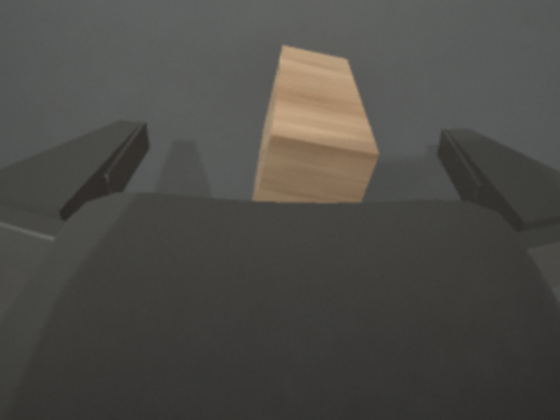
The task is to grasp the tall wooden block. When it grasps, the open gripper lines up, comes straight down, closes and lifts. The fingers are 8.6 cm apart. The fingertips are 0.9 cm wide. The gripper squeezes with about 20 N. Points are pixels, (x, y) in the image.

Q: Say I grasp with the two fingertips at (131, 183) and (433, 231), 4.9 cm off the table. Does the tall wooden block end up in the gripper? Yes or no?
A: Yes
